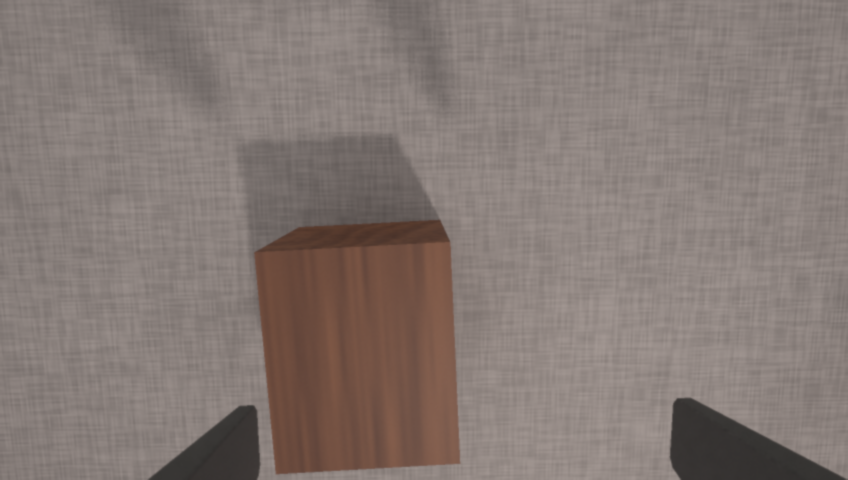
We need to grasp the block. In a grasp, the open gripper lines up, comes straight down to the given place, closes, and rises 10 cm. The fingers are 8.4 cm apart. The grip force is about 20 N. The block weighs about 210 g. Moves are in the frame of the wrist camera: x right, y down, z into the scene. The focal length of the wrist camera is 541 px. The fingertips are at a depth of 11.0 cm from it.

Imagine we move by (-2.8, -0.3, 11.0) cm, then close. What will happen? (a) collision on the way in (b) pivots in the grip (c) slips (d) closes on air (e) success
e
